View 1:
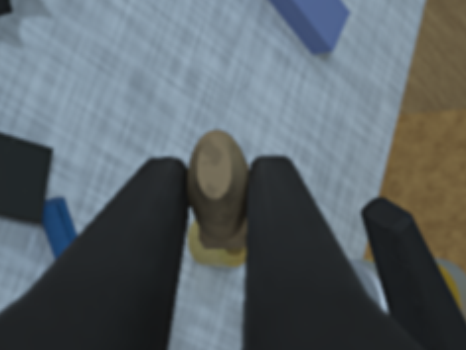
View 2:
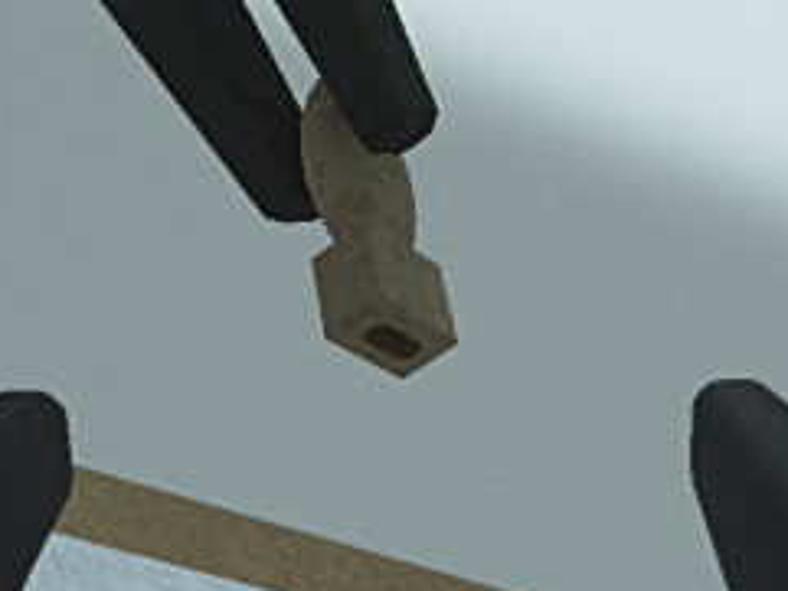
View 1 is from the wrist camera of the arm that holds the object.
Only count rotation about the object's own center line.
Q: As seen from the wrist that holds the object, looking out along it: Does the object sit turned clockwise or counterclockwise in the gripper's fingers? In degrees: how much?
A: 2 degrees counterclockwise
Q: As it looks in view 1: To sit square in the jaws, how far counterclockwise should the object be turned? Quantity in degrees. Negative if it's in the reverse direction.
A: -2
